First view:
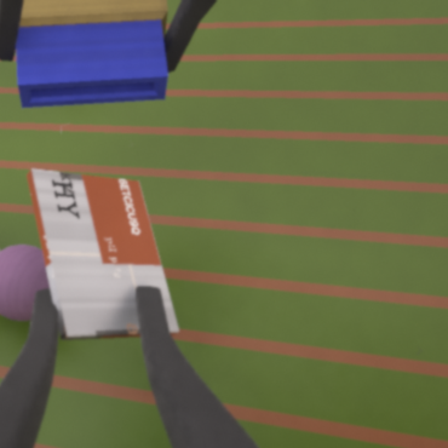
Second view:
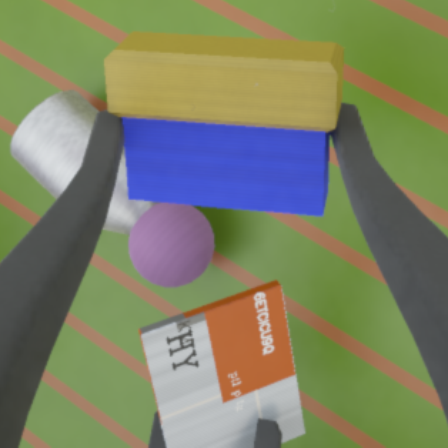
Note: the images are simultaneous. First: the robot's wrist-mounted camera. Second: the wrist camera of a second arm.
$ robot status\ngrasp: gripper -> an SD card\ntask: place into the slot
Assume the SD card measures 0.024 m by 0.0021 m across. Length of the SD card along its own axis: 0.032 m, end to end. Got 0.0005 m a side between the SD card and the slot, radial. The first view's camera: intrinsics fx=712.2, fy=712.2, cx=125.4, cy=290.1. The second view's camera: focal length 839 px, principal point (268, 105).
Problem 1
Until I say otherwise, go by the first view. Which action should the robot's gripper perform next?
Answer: Swing the SD card's tail end 8° to the left, pivoting on its leading end. Twist it 32° anticlockwise, as seen from its tail end. Shift the SD card 3 mm to the right and 1 mm further from the camera. Then slide it straight in.
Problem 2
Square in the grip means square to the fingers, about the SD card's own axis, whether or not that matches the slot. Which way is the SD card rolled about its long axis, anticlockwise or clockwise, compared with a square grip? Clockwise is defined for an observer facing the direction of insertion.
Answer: clockwise
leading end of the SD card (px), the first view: (85, 177)
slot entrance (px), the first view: (93, 92)
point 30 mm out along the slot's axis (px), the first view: (105, 227)
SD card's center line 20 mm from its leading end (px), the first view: (108, 273)
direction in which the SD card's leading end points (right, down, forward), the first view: [-0.23, -0.92, 0.32]
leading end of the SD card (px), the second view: (211, 306)
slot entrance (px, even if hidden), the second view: (229, 195)
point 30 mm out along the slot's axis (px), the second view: (232, 353)
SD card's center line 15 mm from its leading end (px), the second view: (225, 379)
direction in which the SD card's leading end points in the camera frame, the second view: [-0.14, -0.92, -0.38]
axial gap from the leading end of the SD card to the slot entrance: 20 mm
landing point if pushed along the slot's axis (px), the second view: (207, 197)
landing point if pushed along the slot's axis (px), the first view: (78, 89)
